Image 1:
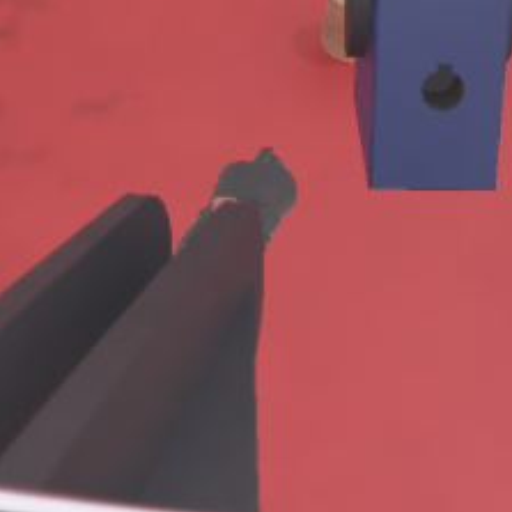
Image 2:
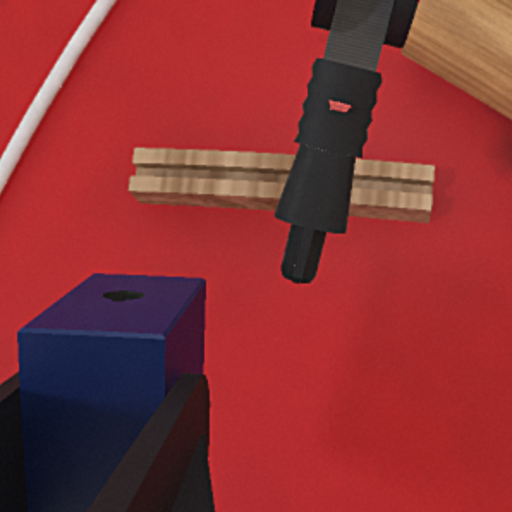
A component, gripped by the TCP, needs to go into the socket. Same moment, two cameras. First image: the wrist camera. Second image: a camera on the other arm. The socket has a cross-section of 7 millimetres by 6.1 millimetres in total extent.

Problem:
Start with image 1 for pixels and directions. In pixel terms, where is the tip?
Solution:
[269, 169]
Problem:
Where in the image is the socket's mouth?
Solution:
[442, 90]
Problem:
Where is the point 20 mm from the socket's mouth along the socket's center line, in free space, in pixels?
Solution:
[462, 138]
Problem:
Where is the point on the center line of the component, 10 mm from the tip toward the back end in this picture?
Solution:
[254, 192]
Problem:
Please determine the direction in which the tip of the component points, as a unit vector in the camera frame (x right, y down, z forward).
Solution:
[0.05, -0.37, 0.93]
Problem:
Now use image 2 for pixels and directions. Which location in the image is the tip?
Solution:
[296, 278]
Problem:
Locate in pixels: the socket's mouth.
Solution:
[123, 295]
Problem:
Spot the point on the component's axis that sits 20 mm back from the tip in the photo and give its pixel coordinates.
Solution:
[327, 151]
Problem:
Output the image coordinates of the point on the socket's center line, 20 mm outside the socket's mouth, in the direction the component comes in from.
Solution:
[125, 154]
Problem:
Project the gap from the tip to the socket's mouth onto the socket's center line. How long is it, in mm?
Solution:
1 mm
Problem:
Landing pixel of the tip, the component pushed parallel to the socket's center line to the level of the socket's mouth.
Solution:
[296, 287]
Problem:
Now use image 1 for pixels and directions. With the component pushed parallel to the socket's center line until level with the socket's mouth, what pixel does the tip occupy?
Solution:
[269, 165]
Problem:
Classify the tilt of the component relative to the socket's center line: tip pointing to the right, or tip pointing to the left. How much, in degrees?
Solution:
9 degrees right
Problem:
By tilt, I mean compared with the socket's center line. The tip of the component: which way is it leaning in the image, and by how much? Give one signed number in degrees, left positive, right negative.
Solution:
-9°
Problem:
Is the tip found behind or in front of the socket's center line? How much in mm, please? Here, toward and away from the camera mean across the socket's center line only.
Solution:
7 mm behind
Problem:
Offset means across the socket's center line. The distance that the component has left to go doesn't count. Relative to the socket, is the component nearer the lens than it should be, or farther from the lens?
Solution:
Farther
